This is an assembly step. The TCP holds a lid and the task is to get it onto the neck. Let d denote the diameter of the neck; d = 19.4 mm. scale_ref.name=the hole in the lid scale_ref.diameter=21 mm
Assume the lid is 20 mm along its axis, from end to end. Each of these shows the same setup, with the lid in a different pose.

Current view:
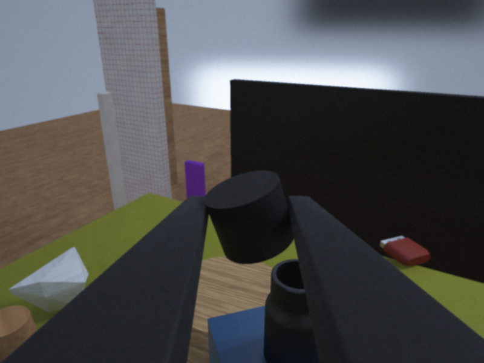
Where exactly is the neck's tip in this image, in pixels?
[298, 274]
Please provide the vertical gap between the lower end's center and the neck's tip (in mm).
14

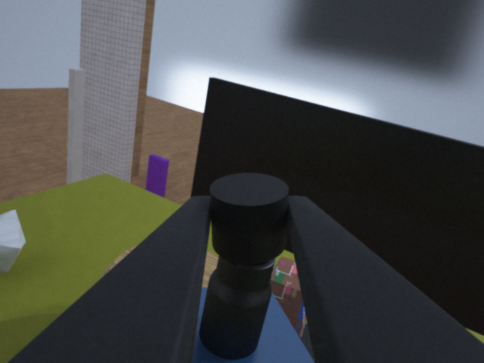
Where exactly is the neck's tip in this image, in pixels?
[248, 251]
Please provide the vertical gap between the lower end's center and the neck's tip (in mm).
5

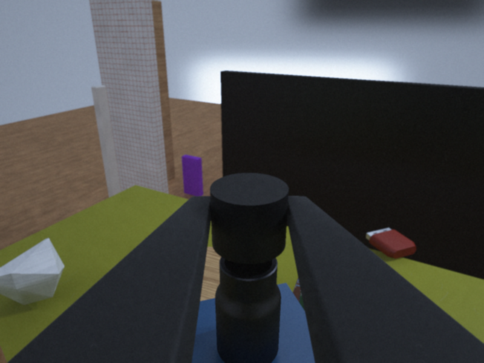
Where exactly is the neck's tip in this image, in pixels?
[248, 261]
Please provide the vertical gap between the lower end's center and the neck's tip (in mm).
5

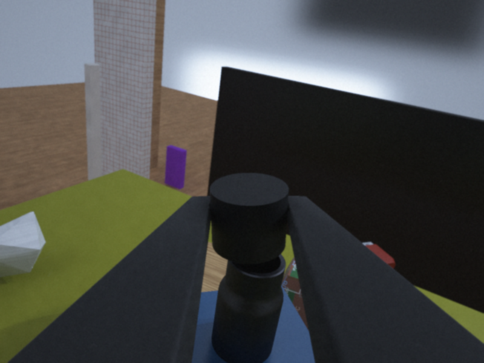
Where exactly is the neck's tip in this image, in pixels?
[257, 258]
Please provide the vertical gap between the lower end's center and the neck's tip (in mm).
4

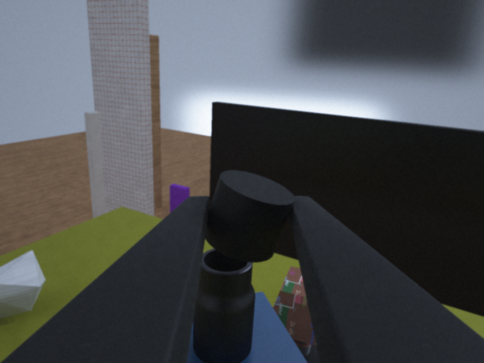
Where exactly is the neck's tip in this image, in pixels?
[226, 259]
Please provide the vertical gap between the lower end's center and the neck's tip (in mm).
11

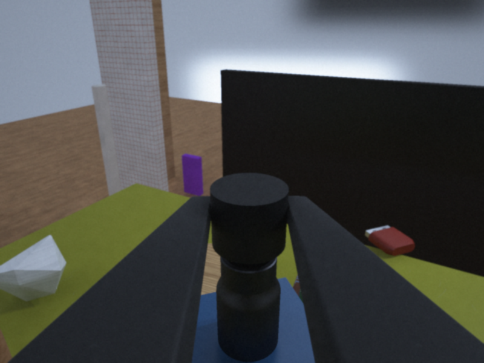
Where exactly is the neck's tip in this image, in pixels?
[248, 254]
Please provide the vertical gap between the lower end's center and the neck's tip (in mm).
5

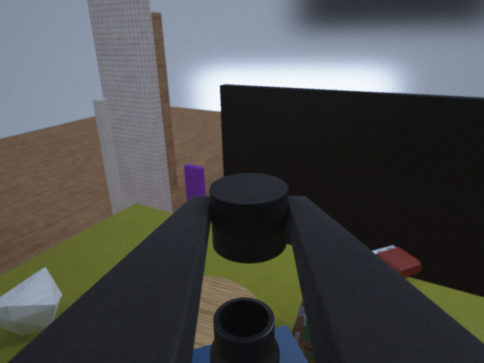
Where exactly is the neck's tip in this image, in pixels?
[243, 317]
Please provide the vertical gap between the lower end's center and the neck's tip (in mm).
18

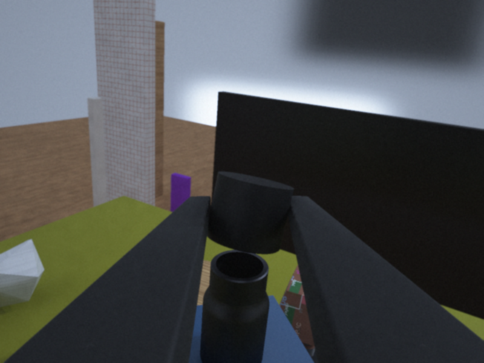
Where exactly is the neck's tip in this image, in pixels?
[239, 264]
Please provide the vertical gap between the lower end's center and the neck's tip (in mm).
9
